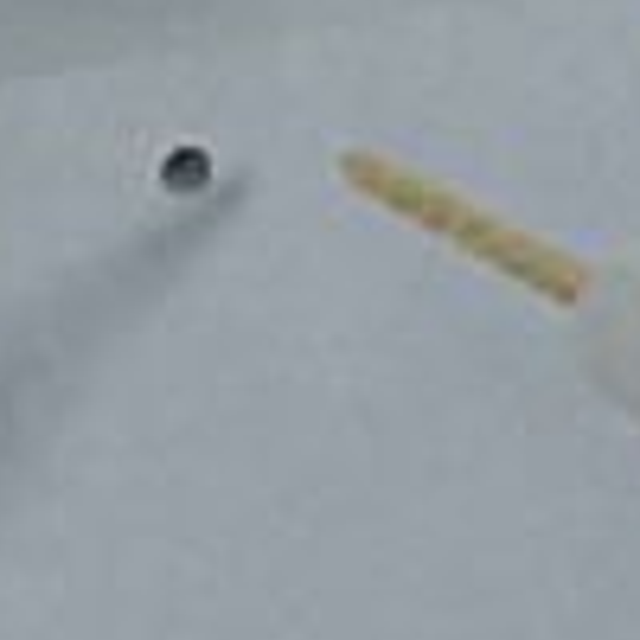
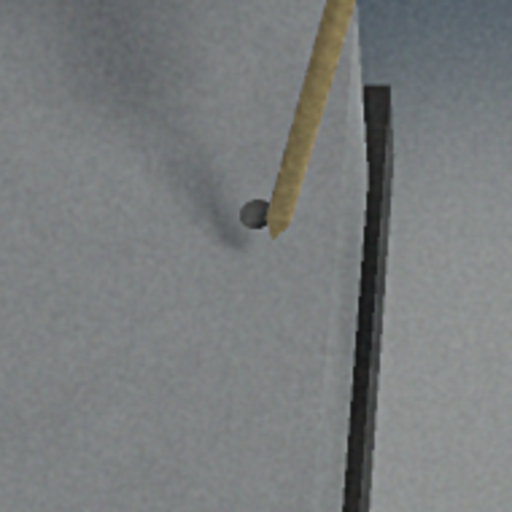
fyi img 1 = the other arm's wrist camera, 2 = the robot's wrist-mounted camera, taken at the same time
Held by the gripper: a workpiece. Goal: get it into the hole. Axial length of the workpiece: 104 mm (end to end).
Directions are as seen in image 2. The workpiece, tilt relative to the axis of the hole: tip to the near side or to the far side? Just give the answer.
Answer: Far side

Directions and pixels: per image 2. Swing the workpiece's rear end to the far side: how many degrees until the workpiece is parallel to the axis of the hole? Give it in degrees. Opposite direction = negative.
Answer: 4
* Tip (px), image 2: (273, 238)
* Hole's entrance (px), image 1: (186, 171)

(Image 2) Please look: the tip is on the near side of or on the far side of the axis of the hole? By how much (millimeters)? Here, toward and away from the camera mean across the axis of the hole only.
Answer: Near side, 7.5 mm

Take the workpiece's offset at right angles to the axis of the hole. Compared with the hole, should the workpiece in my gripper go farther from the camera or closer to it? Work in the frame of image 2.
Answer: It should go farther from the camera.
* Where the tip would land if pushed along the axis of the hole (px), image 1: (300, 108)
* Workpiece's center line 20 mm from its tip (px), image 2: (309, 111)
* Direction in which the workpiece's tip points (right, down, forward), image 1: [-0.32, -0.08, 0.94]
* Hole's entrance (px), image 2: (256, 214)
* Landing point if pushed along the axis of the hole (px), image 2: (278, 283)
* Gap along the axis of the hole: 7.4 mm
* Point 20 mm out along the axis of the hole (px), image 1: (294, 320)

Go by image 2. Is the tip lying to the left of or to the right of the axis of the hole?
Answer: Right

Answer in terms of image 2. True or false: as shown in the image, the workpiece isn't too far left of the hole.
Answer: True
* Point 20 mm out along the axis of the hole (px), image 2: (240, 84)
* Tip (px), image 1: (342, 157)
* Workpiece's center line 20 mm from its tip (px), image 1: (471, 228)

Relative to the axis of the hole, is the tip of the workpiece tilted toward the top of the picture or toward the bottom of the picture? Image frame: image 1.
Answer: Down

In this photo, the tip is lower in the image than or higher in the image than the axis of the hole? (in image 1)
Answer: Higher

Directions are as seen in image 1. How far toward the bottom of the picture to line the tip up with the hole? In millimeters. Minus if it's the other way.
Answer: 3.0
